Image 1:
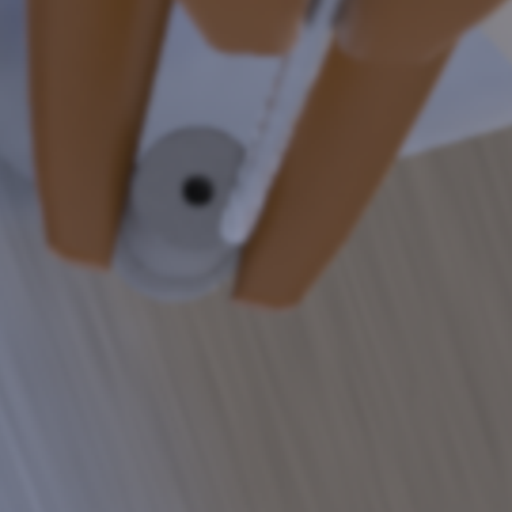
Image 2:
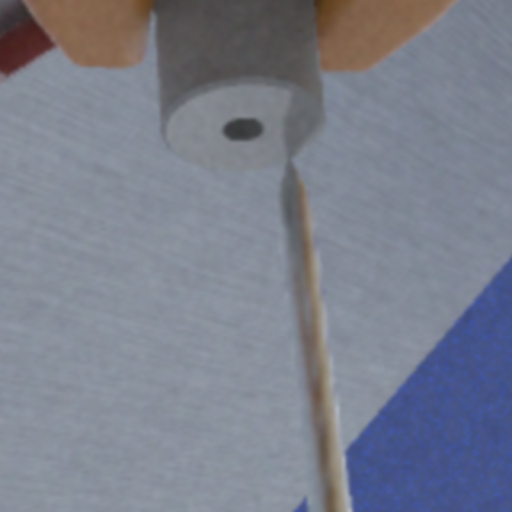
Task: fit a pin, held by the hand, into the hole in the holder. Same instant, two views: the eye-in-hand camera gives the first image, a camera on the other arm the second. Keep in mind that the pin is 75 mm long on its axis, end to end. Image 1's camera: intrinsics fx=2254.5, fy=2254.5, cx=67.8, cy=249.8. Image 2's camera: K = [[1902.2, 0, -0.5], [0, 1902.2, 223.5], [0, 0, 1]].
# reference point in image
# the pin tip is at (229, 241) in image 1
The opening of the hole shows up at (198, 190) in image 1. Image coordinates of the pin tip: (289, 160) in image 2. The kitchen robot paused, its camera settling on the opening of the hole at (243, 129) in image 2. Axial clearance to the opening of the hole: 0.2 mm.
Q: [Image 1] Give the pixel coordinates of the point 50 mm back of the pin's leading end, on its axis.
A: (303, 55)

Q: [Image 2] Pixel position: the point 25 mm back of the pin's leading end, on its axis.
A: (321, 434)

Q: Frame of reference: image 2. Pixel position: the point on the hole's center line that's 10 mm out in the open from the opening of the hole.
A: (252, 246)

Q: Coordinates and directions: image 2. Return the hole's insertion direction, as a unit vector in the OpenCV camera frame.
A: [0.00, -0.85, 0.52]

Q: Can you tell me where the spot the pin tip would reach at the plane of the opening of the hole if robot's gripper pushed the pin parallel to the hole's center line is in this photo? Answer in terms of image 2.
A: (289, 159)

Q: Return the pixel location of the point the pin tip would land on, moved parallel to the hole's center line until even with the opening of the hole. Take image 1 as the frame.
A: (229, 241)

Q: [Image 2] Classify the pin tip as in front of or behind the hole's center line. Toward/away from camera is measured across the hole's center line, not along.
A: behind

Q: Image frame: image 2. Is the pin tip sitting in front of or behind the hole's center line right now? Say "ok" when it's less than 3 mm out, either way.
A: behind

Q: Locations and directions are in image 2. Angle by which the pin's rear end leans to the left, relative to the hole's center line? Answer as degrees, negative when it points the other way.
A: -1

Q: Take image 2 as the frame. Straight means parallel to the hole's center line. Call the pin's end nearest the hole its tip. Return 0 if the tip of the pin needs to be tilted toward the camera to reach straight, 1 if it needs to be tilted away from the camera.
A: 0
